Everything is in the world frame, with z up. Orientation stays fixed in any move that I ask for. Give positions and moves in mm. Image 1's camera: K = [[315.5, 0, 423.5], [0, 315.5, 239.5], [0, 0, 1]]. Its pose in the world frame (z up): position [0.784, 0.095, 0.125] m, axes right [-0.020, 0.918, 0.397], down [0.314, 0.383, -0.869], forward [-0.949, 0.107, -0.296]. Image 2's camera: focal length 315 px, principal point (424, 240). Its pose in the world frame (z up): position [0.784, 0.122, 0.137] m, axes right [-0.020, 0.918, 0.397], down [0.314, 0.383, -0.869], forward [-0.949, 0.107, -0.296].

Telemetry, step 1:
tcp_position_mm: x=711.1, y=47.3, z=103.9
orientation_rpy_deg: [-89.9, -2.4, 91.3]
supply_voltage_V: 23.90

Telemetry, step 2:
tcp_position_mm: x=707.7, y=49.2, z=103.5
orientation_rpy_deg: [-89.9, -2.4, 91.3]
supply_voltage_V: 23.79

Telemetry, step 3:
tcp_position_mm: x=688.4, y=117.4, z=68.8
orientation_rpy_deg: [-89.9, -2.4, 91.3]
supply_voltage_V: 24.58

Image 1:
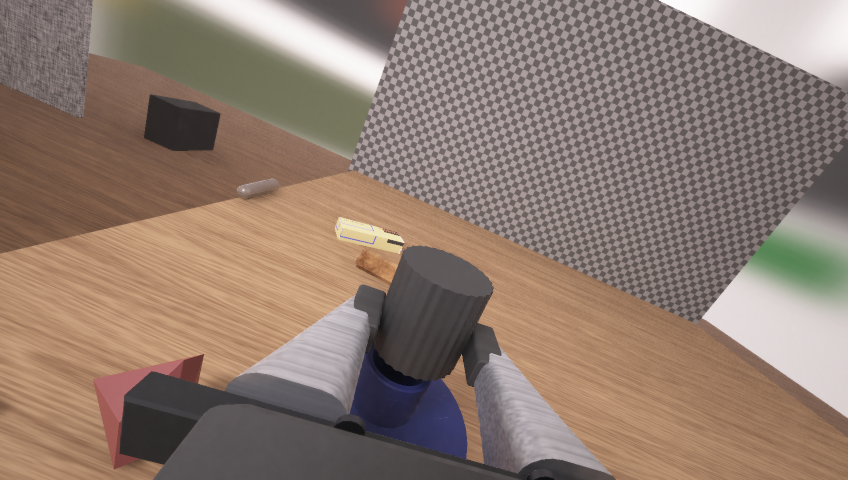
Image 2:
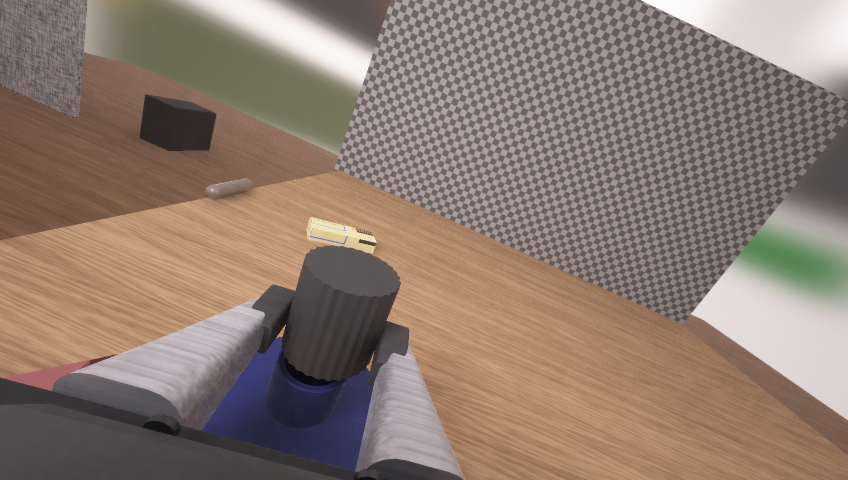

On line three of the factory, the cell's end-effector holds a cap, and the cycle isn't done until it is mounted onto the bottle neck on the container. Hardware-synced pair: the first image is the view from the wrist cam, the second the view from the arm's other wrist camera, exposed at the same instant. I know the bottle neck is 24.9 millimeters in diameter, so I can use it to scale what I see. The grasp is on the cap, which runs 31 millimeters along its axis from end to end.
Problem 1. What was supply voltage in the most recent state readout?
24.58 V

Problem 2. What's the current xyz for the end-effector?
x=688.4, y=117.4, z=68.8
